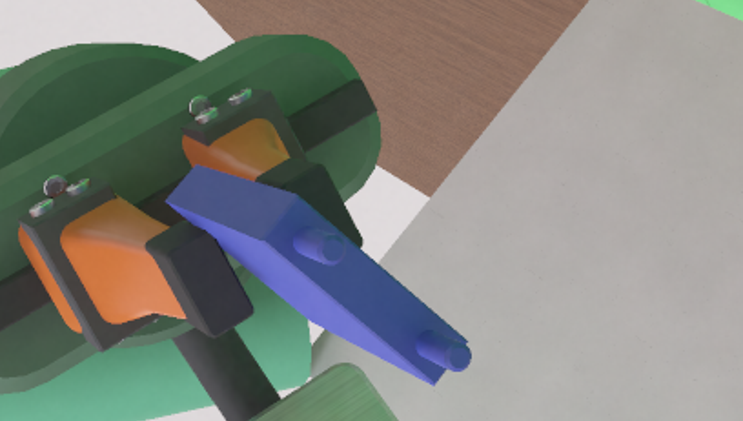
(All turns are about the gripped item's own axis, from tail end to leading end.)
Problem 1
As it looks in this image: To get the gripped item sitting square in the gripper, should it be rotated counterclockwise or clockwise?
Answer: clockwise
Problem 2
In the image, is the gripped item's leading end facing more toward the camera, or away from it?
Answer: toward
